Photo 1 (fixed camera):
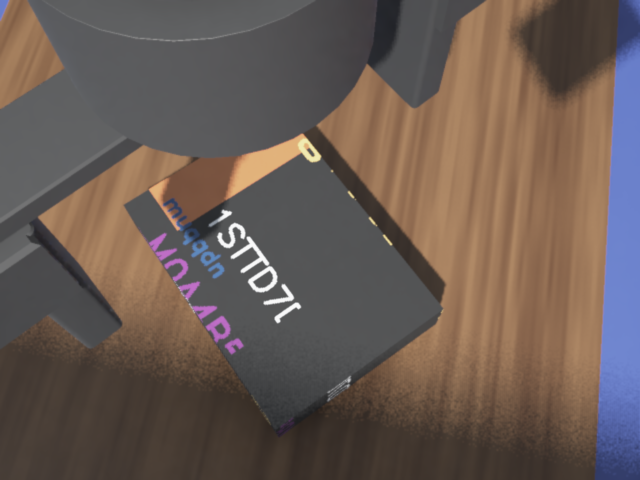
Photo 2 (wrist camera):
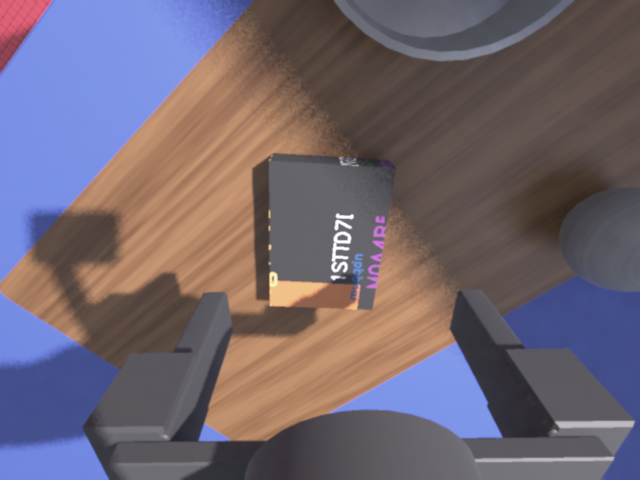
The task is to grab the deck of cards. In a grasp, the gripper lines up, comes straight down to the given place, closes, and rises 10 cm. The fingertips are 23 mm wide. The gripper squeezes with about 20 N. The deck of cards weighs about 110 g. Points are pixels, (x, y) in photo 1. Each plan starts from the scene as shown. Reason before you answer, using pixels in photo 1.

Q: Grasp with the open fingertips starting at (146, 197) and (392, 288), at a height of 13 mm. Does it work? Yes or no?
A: Way in: a finger hits the deck of cards at (129, 213).
Answer: No

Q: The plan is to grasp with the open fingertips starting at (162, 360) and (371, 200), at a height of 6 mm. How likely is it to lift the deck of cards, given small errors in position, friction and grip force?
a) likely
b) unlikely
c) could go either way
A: Way in: clear.
The fingers overlap it by 13 mm from their tips.
Width at the pads: 70 mm
Once gripped, the pads press on it head-on.
Weight: about 110 g
Center of mass: (280, 264), 1 mm horizontally from the middle of where it's gripped
The pads can hold that.
Answer: a

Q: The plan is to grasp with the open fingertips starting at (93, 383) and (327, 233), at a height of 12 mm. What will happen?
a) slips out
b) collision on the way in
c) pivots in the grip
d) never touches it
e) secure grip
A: Way in: a finger hits the deck of cards at (347, 246).
Answer: b
